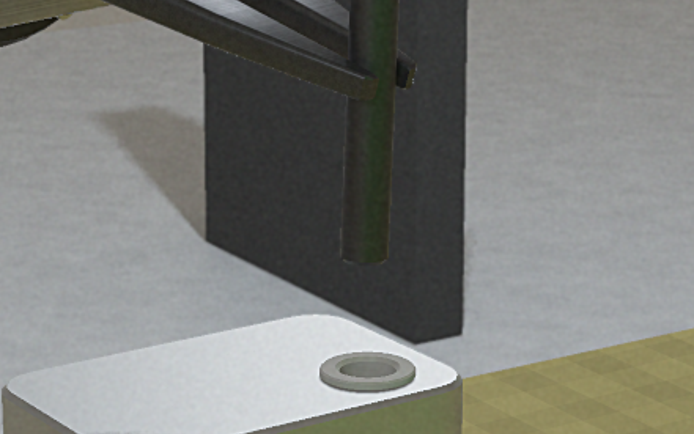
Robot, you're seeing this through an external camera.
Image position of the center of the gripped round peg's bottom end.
(364, 261)
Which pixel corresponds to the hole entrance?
(367, 366)
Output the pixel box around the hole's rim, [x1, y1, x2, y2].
[339, 357, 396, 376]
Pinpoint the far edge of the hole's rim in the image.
(367, 357)
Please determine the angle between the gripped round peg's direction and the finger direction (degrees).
74°
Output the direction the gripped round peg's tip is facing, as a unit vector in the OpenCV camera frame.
[-0.04, 0.98, 0.21]
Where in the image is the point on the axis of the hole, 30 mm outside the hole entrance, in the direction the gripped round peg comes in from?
(368, 222)
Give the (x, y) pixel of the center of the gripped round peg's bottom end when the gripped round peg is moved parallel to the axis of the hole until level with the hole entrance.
(363, 365)
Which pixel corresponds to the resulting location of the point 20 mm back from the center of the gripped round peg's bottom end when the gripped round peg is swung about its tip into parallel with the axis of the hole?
(364, 163)
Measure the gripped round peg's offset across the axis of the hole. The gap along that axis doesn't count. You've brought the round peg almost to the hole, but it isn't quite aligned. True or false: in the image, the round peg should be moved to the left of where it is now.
False
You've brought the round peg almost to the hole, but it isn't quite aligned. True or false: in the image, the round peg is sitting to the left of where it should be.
True
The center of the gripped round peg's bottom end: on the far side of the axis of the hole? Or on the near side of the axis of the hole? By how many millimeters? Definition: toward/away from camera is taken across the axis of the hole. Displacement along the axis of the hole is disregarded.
0 mm
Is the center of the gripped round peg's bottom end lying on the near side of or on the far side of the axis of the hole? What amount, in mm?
0 mm
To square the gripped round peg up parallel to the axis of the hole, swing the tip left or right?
right
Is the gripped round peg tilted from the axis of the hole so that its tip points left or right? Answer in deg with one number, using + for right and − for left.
-2
